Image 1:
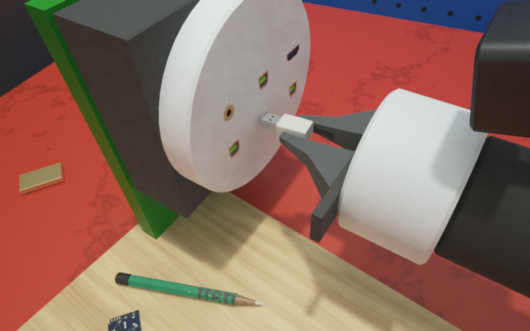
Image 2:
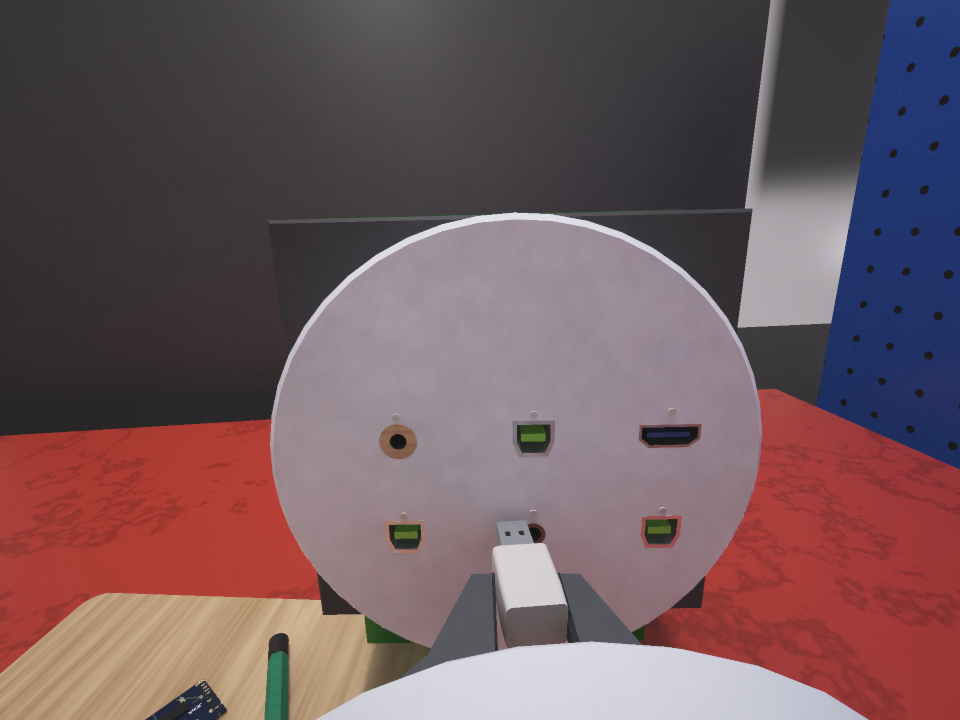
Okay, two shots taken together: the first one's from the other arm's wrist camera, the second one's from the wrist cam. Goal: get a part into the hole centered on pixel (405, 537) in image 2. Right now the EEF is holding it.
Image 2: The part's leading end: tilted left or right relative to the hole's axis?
Left
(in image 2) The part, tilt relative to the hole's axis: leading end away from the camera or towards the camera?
Away
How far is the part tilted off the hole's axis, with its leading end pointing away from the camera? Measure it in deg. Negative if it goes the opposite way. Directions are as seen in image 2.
+3
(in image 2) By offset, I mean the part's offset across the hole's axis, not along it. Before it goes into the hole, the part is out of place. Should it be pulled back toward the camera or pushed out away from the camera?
Pushed out
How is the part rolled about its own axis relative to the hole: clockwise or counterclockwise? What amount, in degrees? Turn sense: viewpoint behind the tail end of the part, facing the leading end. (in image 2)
1° clockwise
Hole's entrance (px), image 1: [234, 149]
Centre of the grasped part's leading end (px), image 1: [264, 120]
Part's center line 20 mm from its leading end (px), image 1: [292, 128]
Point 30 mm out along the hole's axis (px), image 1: [275, 167]
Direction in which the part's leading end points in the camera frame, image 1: [-0.88, -0.29, 0.37]
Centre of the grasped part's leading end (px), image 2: [510, 532]
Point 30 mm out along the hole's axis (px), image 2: [383, 626]
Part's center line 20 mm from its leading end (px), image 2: [525, 585]
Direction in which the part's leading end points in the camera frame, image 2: [-0.10, -0.23, 0.97]
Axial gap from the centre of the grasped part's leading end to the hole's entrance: 2.9 mm
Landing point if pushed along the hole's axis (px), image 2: [510, 526]
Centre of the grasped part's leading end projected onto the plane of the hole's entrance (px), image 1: [260, 119]
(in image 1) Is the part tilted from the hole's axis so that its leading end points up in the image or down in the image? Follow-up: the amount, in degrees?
6° down
